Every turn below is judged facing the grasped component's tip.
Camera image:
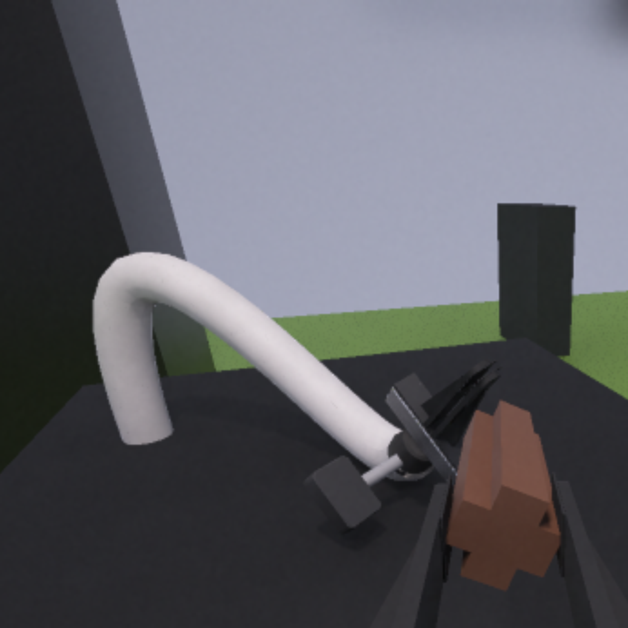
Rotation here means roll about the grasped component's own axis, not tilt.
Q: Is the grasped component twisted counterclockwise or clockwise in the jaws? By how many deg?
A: 24° counterclockwise

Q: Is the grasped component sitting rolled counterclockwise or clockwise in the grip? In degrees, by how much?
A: 24° counterclockwise
